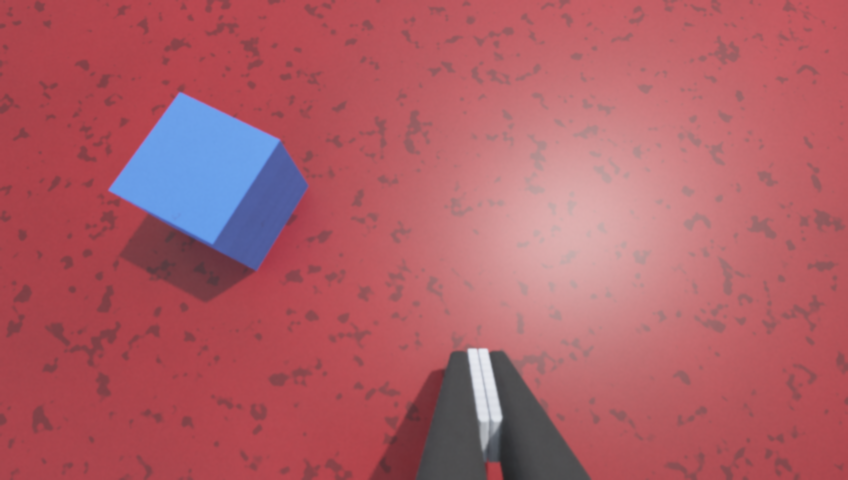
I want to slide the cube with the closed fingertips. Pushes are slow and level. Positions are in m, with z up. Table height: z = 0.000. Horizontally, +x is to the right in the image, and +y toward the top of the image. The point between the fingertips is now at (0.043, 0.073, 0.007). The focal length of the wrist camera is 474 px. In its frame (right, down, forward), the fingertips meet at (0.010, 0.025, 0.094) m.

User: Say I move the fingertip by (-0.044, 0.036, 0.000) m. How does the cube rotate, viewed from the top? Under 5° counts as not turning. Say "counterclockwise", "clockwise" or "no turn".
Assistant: counterclockwise

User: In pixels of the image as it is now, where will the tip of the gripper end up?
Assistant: (271, 198)

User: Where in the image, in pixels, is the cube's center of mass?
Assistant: (221, 187)

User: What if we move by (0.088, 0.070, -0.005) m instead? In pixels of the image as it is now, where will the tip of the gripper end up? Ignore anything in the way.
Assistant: (822, 76)
